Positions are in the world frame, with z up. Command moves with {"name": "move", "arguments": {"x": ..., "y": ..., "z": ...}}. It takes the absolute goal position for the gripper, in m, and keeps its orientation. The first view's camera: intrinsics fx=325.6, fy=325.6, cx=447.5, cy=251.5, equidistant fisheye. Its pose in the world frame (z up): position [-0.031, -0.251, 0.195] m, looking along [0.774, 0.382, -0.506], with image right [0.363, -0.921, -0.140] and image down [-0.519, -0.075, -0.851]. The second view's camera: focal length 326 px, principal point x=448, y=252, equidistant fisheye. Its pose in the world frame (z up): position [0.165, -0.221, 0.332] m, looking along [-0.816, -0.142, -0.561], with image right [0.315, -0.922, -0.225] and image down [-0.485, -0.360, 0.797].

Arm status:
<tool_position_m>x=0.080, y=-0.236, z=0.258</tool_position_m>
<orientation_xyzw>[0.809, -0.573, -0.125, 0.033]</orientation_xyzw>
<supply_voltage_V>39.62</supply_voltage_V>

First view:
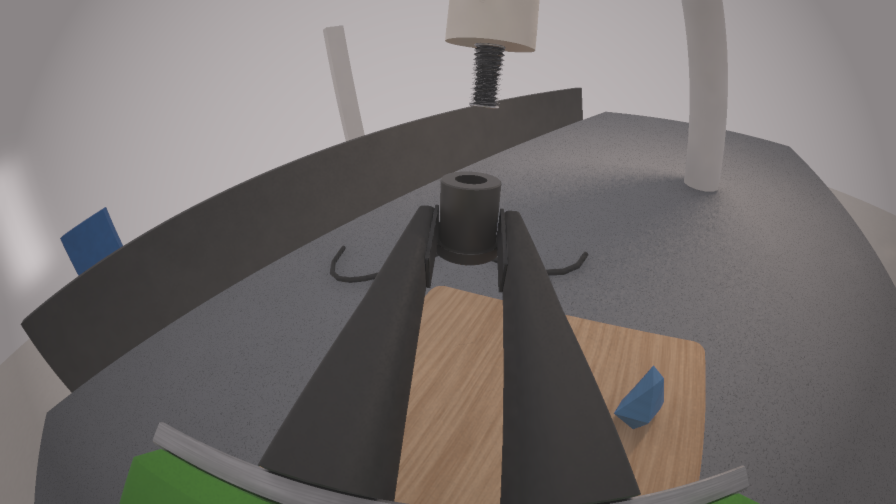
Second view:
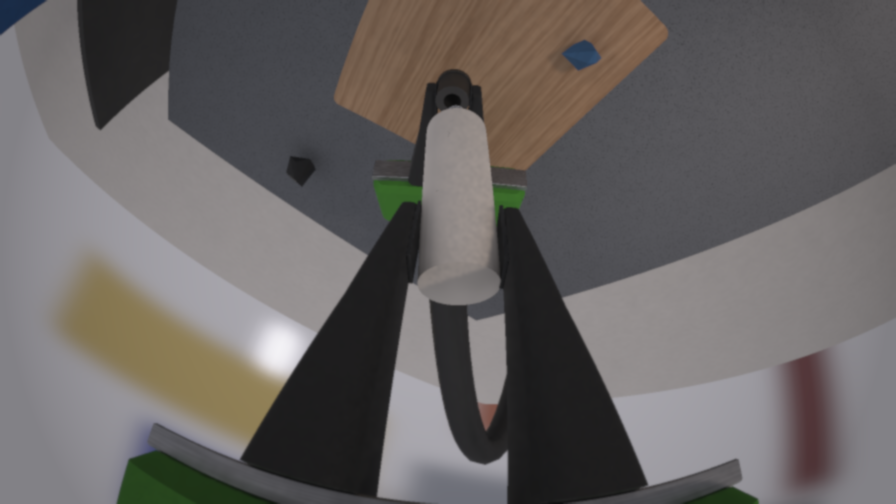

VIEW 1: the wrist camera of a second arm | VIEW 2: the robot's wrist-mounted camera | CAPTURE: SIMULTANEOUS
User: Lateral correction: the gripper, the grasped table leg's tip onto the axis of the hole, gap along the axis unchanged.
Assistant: {"name": "move", "arguments": {"x": 0.075, "y": -0.235, "z": 0.259}}
